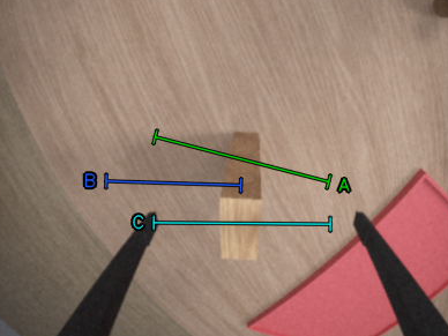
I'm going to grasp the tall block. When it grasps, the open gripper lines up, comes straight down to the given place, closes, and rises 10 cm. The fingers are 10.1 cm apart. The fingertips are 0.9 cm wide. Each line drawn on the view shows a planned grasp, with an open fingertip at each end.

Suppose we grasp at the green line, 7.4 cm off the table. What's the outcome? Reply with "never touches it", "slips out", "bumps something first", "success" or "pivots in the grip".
never touches it
